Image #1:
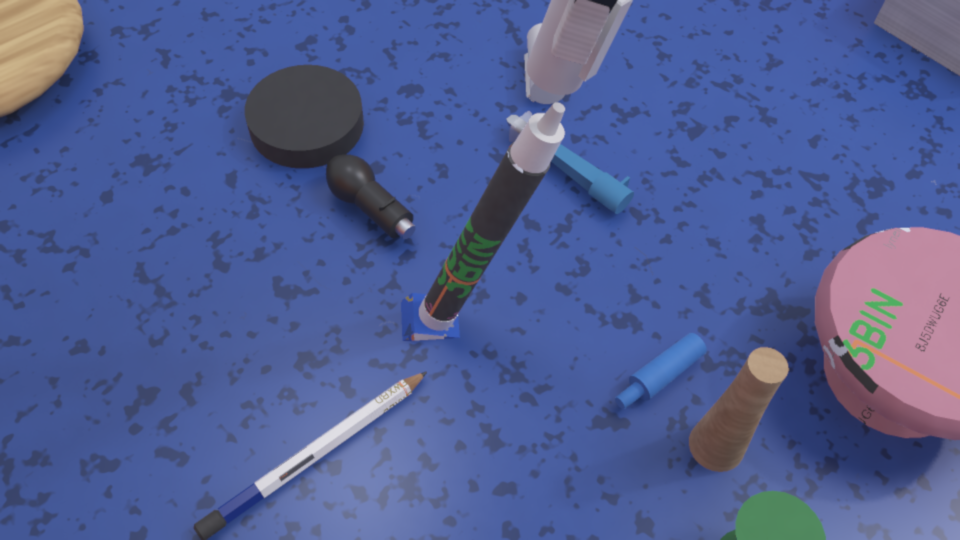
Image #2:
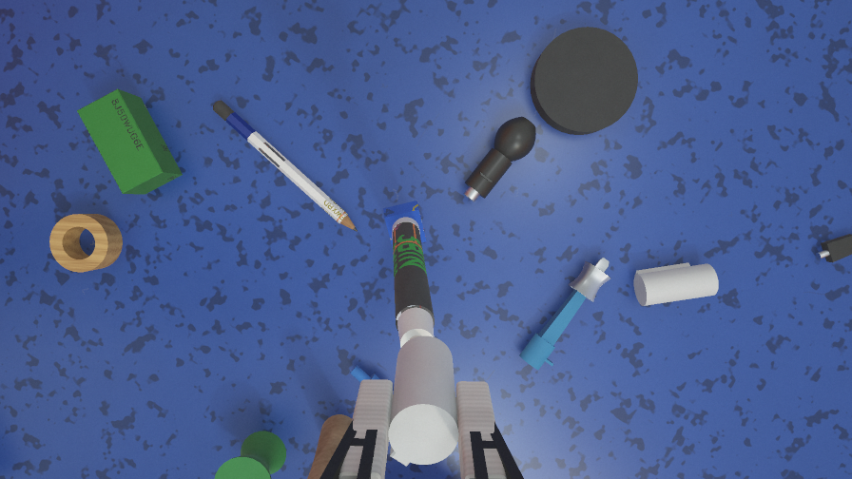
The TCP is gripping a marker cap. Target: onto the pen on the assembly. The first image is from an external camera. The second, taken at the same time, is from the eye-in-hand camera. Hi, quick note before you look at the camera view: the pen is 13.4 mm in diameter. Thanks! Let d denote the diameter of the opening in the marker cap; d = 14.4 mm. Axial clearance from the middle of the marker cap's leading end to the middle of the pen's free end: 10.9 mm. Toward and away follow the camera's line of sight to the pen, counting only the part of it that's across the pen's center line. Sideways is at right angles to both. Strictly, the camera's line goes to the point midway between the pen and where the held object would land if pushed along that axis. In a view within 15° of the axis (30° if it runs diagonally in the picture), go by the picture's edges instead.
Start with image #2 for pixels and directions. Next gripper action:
Tilt the marker cap's back end 4 degrees right and 6 degrees away from the camera, pivoting on its leading end. Move the marker cap 1.9 mm left and 6.1 mm away from the camera. Then slide it straight on.
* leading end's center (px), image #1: [554, 72]
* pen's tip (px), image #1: [558, 107]
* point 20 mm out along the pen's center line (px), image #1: [586, 60]
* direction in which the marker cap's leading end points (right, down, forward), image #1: [-0.23, 0.50, 0.84]
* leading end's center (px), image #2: [424, 360]
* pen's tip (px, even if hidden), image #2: [418, 358]
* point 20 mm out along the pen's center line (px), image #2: [422, 395]
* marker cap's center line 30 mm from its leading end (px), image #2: [423, 415]
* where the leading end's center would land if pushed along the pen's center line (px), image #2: [422, 342]
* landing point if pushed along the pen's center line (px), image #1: [540, 97]
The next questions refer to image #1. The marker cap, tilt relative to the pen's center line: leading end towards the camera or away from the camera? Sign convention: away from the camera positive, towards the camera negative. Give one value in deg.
6
